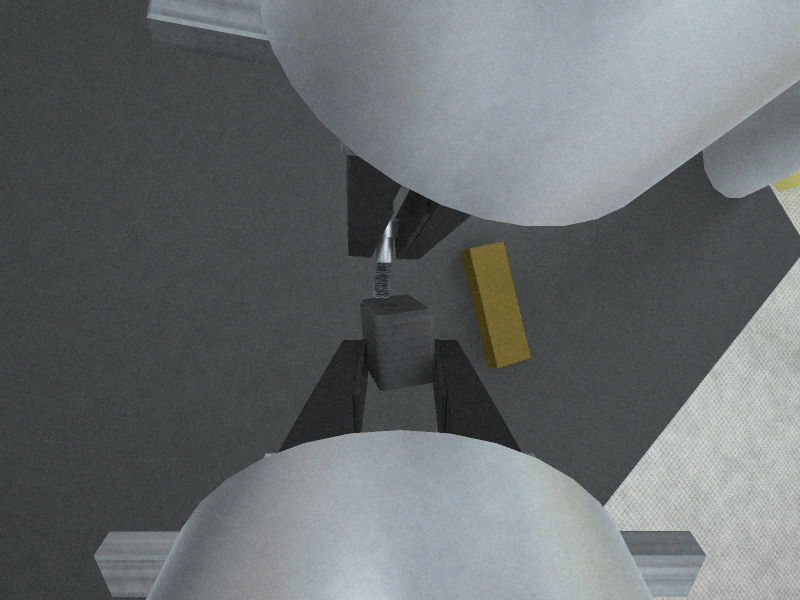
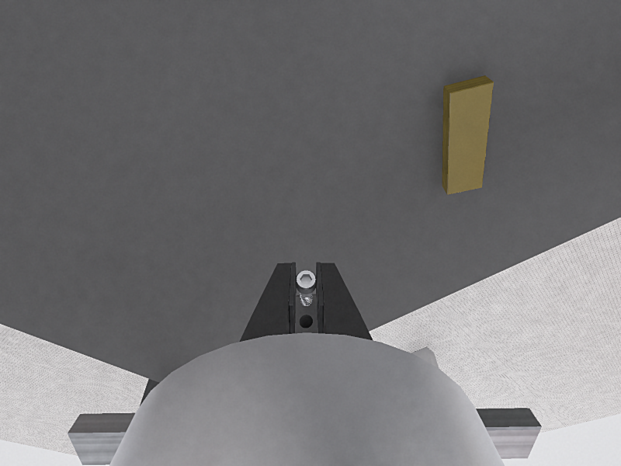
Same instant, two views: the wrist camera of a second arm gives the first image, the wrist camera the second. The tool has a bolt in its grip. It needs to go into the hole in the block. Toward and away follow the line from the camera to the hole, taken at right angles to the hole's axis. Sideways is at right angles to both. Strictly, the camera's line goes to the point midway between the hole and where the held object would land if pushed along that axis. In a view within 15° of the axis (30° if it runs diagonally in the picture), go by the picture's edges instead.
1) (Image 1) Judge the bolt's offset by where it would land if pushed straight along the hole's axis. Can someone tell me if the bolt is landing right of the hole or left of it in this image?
It's landing left of it.
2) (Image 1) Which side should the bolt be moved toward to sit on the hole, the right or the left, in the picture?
right
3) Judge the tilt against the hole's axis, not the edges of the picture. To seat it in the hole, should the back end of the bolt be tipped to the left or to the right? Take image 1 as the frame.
left
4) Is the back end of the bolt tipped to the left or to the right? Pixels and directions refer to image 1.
right
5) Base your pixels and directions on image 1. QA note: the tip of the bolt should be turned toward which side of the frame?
Right
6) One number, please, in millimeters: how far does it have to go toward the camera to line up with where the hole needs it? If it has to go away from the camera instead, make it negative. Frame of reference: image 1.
+10.1 mm
